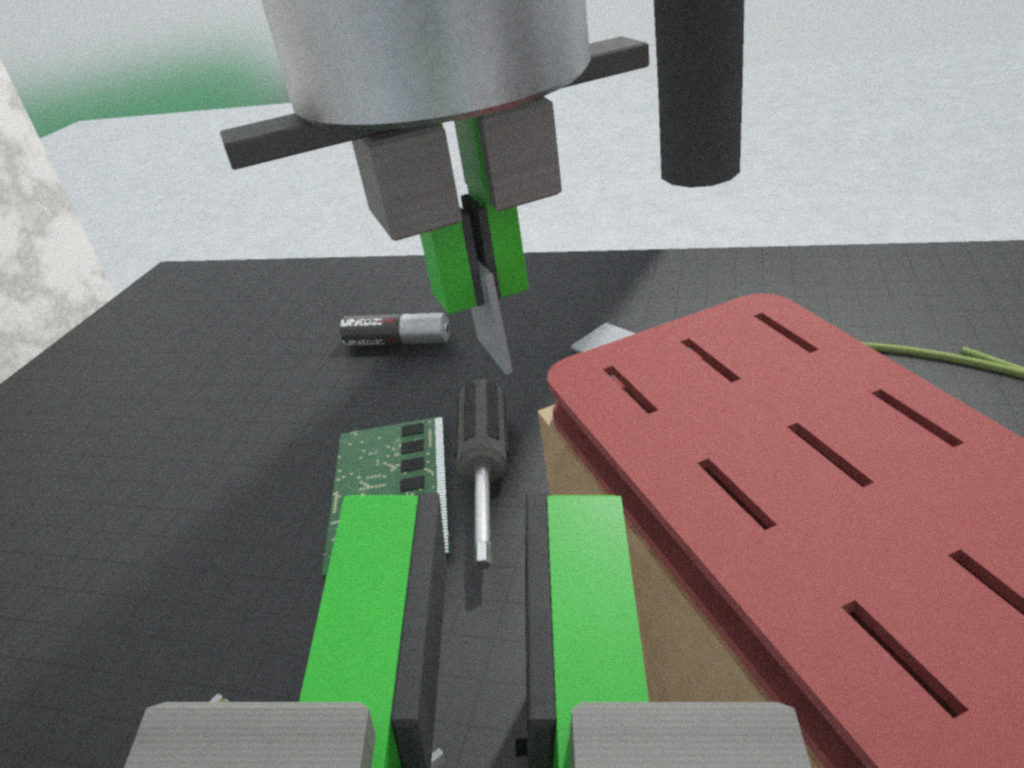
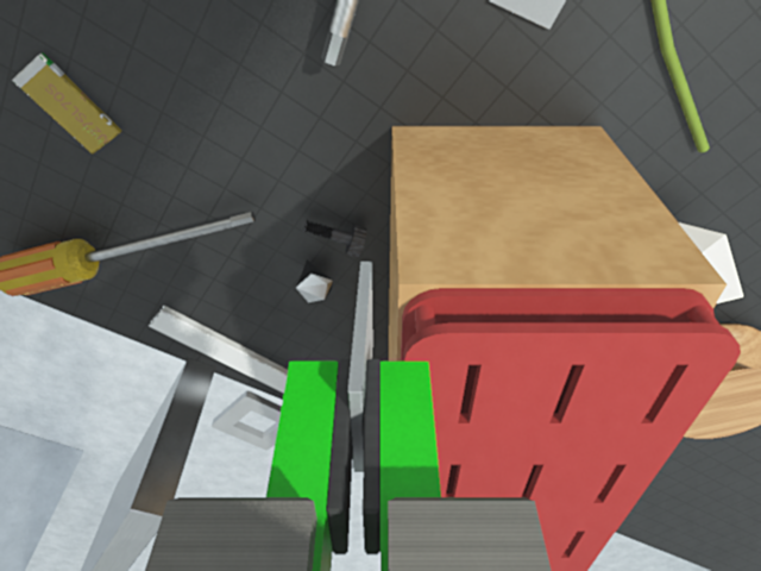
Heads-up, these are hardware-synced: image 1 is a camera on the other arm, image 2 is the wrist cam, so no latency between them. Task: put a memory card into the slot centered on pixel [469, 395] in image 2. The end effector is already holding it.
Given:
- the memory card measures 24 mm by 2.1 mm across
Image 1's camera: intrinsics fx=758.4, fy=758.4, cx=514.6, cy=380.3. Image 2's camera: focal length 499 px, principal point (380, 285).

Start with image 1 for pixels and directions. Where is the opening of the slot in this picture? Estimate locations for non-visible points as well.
(629, 388)

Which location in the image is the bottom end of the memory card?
(494, 355)

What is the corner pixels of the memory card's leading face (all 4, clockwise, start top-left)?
(477, 338), (484, 336), (512, 372), (506, 375)

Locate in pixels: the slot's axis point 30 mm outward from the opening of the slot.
(623, 291)

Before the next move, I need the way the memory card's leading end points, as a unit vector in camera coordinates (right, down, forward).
[0.16, 0.81, 0.57]

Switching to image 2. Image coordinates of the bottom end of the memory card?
(367, 305)

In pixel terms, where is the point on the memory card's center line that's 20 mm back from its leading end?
(361, 379)

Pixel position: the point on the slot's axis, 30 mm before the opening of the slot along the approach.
(487, 508)

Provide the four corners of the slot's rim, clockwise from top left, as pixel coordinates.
(468, 364), (481, 364), (469, 423), (458, 423)

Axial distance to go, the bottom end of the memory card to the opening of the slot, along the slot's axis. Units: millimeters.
2 mm

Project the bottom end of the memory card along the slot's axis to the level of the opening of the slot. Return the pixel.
(367, 299)

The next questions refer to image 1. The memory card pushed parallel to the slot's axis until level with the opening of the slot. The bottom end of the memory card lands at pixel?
(495, 360)

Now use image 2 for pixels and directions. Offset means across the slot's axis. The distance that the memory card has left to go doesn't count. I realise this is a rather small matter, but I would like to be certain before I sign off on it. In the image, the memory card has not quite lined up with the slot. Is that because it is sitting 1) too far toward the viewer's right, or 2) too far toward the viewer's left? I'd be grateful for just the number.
2

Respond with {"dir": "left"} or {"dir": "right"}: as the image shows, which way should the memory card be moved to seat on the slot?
{"dir": "right"}

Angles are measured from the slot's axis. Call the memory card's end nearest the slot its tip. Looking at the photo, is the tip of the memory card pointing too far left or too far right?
It's pointing too far right.

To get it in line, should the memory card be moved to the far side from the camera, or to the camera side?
To the far side from the camera, 37 mm.

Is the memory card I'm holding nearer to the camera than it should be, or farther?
It's nearer than it should be.
